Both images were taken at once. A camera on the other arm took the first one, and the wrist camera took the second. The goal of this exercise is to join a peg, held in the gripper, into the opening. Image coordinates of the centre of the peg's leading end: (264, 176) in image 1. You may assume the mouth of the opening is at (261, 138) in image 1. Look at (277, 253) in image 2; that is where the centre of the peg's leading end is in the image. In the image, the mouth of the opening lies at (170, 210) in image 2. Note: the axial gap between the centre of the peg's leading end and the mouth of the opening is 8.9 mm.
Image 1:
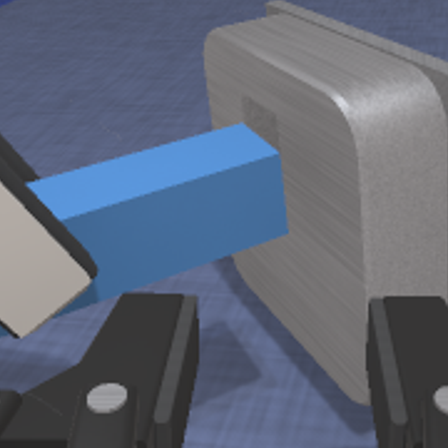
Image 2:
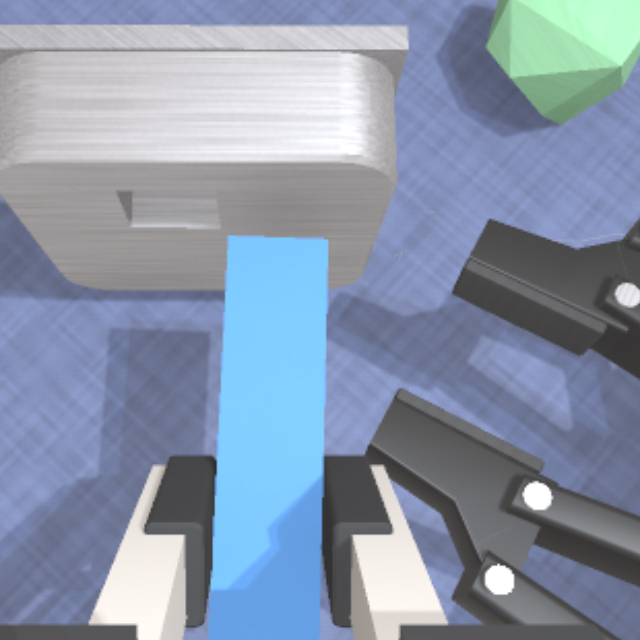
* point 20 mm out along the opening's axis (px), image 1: (174, 165)
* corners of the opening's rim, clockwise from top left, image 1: (240, 91), (276, 114), (283, 188), (248, 160)
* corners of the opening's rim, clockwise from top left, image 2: (115, 190), (215, 190), (220, 227), (131, 227)
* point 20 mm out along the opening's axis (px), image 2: (167, 317)
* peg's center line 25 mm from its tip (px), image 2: (272, 394)
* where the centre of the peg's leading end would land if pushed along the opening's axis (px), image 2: (277, 206)
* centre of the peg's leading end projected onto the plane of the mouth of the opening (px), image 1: (305, 163)
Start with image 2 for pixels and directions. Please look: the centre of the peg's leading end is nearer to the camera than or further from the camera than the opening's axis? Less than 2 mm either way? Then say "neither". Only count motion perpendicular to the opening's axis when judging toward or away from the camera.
nearer
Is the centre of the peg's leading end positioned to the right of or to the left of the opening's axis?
right
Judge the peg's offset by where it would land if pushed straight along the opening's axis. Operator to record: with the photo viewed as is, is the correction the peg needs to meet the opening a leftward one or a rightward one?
Leftward
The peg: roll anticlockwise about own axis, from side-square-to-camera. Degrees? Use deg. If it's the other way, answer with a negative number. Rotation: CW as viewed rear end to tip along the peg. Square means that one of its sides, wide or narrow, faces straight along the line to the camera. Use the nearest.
0
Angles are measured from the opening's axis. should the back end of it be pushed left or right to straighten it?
right
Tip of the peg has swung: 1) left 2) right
2
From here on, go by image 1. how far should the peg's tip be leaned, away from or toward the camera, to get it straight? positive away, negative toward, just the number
+2°
